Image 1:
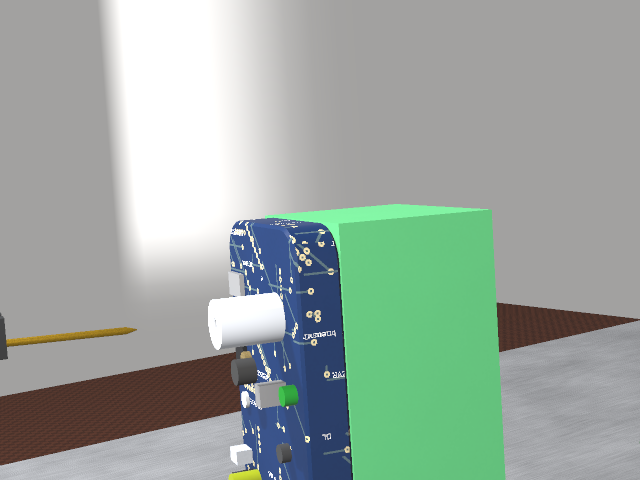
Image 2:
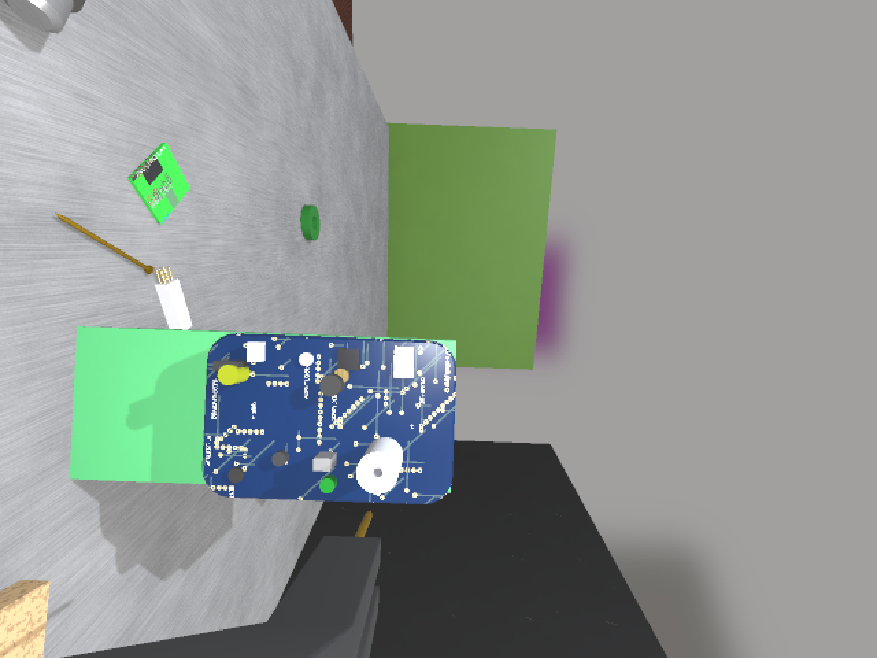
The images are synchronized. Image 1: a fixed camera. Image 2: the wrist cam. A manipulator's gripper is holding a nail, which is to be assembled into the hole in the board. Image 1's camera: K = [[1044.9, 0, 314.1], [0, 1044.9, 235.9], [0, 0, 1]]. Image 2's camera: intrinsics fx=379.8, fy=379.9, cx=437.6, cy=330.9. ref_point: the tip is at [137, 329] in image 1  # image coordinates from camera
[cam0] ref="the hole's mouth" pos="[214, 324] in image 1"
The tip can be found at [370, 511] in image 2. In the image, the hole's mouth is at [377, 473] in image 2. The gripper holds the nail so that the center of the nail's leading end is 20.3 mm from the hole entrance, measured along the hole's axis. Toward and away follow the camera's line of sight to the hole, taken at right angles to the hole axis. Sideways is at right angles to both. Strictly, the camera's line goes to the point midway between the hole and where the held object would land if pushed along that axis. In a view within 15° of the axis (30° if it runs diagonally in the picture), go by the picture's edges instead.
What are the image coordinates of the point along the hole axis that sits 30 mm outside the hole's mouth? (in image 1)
[96, 339]

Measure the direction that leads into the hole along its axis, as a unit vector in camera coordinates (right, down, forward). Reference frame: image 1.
[0.93, -0.09, 0.35]

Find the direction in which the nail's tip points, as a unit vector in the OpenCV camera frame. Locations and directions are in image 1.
[0.96, -0.08, 0.27]

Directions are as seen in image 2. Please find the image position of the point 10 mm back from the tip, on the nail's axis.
[363, 527]

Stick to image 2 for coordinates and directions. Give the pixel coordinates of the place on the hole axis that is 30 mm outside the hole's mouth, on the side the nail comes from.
[356, 521]

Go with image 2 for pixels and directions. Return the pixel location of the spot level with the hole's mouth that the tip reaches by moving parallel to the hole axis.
[382, 480]

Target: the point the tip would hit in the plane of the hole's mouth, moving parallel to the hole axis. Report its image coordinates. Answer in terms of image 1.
[216, 319]

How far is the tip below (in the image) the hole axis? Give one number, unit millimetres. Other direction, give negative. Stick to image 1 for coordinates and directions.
-1.2

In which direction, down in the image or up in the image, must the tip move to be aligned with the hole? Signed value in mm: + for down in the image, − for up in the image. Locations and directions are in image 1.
1.2

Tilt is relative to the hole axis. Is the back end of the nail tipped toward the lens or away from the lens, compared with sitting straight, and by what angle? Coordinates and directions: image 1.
Away from the lens, 5°

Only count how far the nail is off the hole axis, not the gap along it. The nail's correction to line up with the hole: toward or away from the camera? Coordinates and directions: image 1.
Away

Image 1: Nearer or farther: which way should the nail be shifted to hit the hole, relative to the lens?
Farther

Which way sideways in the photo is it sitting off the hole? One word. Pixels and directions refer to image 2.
right

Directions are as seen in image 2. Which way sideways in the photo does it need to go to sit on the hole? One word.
left
